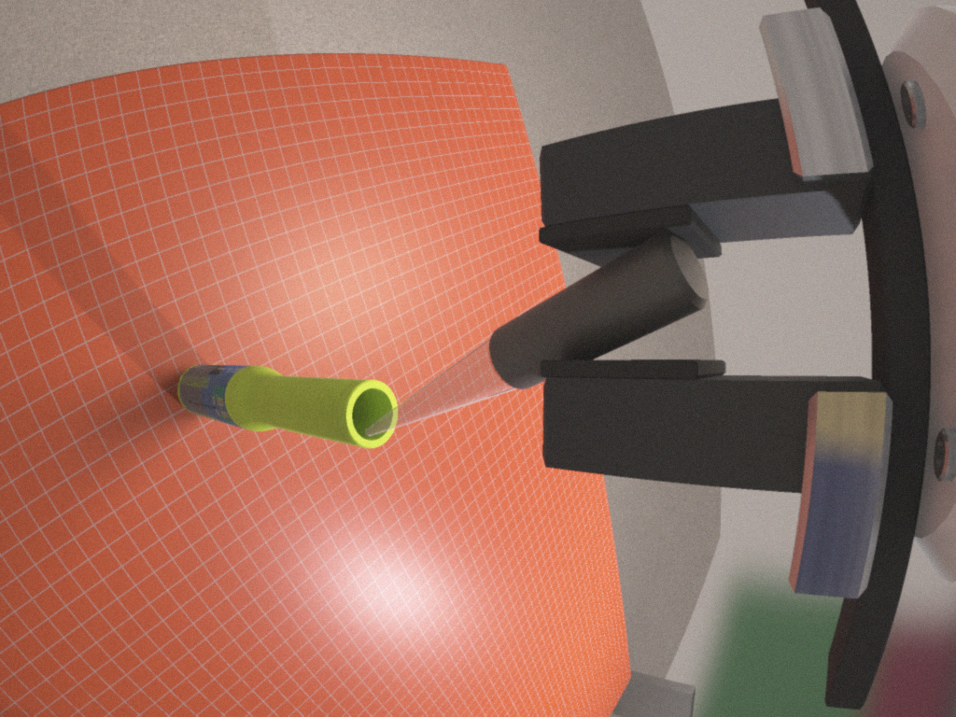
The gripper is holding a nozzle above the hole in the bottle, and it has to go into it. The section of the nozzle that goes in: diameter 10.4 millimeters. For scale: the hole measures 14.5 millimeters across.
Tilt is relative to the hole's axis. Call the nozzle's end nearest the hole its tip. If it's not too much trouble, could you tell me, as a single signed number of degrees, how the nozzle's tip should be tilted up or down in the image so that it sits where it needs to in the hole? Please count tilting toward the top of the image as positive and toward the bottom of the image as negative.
+18°

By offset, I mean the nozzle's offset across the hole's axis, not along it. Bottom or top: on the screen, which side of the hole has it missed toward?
bottom

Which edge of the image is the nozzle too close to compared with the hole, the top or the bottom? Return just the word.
bottom

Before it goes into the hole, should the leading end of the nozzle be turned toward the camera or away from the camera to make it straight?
toward

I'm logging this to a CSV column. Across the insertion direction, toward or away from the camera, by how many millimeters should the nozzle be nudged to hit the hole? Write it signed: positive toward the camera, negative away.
-6

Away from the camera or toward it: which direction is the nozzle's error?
Toward the camera.
